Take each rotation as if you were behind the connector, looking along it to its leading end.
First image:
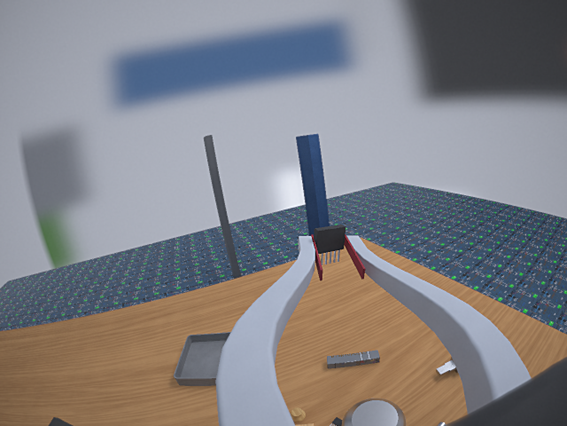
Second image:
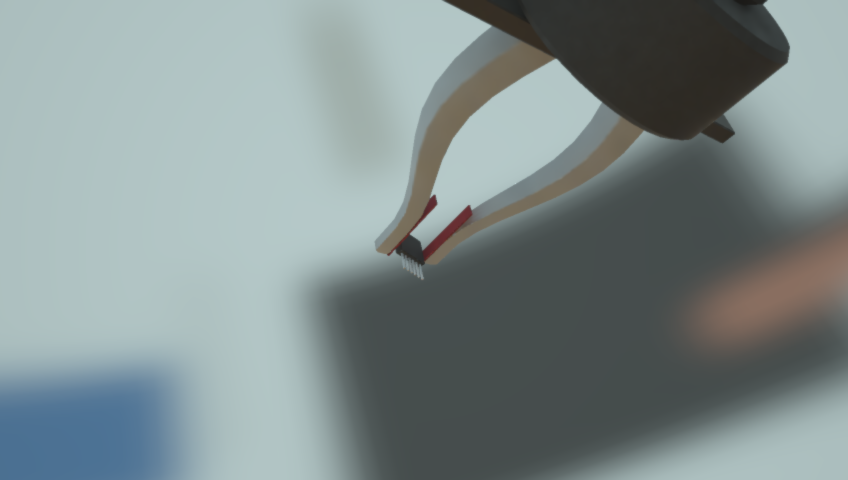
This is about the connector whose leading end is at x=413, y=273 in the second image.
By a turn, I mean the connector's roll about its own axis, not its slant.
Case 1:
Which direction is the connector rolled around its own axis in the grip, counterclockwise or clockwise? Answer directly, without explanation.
Counterclockwise
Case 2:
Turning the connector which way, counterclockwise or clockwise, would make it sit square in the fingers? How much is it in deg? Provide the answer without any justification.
Clockwise, 21°
